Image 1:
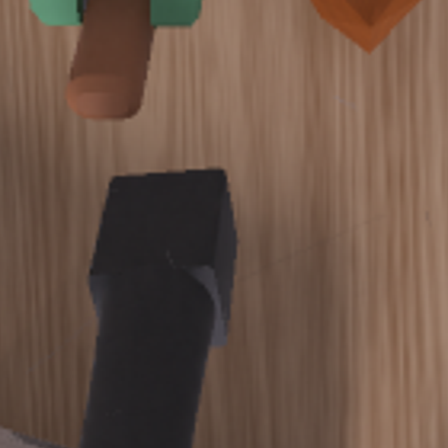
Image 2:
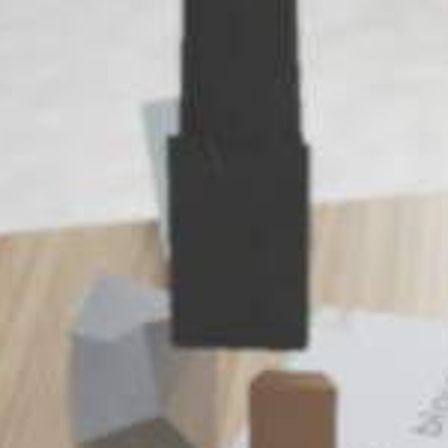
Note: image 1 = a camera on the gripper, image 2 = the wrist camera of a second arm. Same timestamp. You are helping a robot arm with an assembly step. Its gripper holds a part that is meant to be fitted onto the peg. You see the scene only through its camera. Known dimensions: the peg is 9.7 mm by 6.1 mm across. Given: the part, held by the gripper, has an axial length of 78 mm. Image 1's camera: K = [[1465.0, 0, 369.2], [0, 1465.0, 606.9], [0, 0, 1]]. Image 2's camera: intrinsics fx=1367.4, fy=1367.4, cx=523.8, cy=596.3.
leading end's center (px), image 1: [175, 210]
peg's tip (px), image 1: [102, 104]
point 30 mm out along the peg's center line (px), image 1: [73, 244]
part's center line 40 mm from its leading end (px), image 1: [144, 399]
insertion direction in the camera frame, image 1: [-0.01, -0.75, 0.66]
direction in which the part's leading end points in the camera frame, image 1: [0.00, -0.72, 0.69]
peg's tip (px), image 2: [293, 370]
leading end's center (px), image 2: [243, 346]
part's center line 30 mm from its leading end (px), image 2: [240, 73]
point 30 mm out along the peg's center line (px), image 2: [293, 74]
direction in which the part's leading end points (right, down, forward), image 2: [-0.05, 0.96, 0.27]
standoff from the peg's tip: 1.6 mm
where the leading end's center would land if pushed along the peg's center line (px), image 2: [243, 360]
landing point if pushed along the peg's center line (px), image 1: [176, 203]
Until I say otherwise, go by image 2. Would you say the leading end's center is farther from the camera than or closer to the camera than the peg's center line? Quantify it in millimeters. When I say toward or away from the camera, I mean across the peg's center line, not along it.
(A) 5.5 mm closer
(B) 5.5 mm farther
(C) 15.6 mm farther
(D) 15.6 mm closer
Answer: C
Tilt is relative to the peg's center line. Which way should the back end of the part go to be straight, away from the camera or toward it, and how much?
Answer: Away from the camera, 2.5 degrees.
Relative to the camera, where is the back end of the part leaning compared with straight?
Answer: Toward the camera
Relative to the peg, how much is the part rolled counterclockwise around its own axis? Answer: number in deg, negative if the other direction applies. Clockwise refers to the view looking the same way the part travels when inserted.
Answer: +6.0
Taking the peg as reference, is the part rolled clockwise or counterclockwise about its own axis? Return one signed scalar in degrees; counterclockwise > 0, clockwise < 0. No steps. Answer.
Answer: +6.0
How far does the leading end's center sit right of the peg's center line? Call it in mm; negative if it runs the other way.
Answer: -5.5
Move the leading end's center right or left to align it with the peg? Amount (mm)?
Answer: right, 5.5 mm
